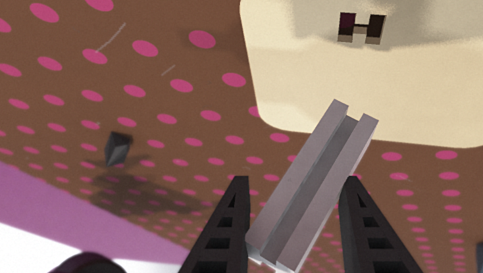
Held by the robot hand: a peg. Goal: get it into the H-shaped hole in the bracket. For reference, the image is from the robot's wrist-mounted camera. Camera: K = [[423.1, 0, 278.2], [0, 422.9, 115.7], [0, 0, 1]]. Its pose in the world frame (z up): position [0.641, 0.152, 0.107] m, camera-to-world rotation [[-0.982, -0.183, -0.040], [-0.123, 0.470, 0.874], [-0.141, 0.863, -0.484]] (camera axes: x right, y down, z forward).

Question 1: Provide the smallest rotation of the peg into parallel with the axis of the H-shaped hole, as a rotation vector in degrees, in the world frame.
[-1, -23, 0]
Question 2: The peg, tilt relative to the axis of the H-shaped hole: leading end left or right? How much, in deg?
right, 22 degrees
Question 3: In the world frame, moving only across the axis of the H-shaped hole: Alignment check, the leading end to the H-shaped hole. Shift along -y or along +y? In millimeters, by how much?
-y, 3 mm
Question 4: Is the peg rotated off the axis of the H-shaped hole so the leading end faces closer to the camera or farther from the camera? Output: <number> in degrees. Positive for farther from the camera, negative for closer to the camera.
7
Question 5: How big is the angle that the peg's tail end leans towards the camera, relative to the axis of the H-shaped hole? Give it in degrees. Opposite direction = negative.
7
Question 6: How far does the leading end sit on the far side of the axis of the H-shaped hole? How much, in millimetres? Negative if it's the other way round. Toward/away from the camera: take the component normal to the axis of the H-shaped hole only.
3
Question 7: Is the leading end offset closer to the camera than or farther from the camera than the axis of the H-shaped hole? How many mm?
farther, 3 mm
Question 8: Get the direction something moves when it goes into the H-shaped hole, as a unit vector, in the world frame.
[0.00, 0.00, -1.00]
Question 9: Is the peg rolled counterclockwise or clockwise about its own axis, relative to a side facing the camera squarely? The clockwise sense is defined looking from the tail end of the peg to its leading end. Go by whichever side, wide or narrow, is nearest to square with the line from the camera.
counterclockwise
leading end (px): (352, 122)
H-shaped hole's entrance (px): (360, 29)
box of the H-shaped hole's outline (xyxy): [337, 12, 386, 44]
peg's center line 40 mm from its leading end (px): (274, 252)
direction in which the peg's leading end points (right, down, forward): [0.51, -0.71, 0.47]
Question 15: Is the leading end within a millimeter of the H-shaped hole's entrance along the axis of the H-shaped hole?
no
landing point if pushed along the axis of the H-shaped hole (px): (357, 36)
